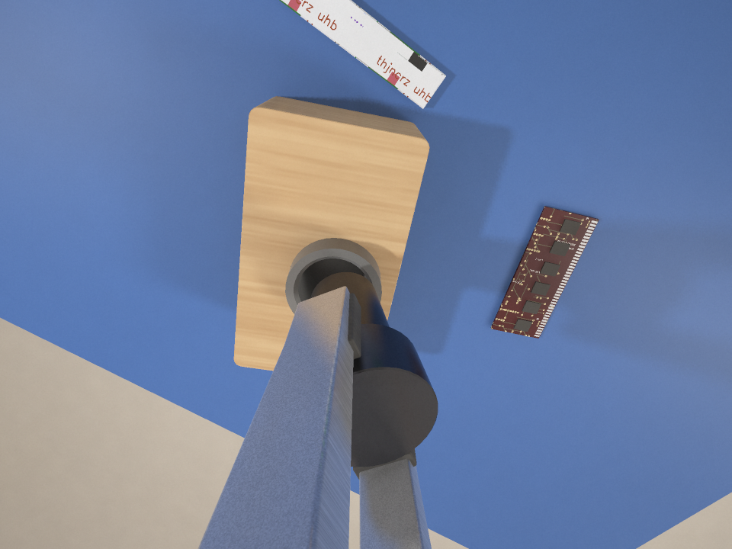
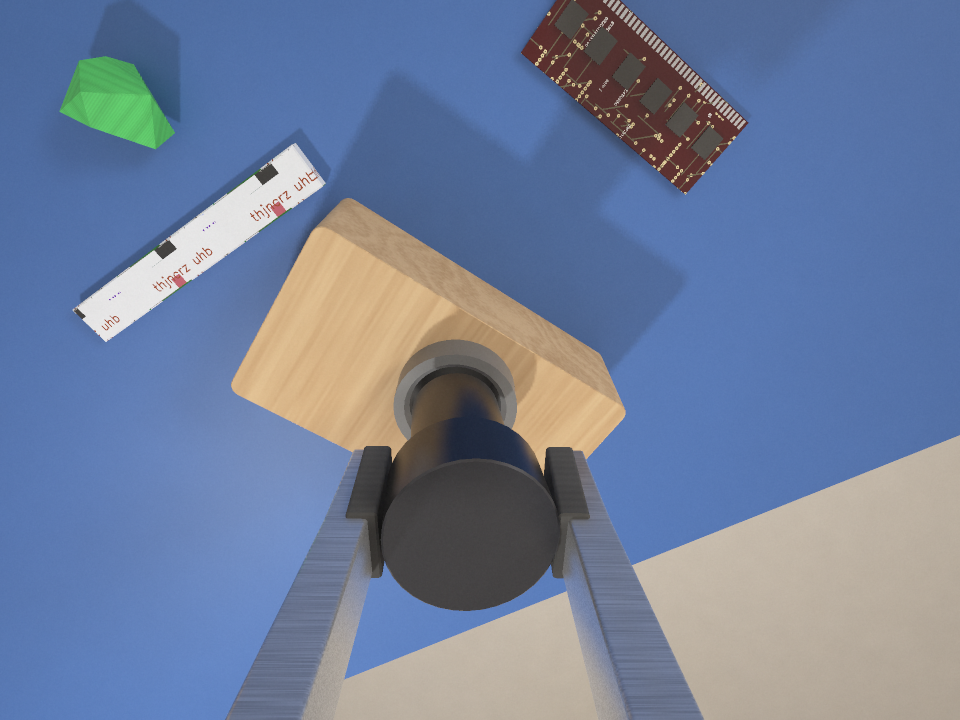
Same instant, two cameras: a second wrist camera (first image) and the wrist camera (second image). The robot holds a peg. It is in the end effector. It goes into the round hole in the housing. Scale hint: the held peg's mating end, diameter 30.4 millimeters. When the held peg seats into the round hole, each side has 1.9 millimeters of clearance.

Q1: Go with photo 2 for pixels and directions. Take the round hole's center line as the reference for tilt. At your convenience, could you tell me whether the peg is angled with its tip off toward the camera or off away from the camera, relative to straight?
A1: Away
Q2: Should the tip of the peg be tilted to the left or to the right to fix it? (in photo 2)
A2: The tip should be tilted to the right.
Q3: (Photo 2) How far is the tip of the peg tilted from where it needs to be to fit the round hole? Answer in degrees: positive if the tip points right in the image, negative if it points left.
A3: -4°
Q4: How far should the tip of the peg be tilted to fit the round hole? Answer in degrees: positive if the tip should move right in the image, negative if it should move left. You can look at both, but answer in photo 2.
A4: +4°
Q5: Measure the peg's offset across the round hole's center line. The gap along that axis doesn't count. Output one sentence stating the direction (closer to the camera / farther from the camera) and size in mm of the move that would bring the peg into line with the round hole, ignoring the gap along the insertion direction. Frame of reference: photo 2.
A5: Move it 5 mm farther from the camera.
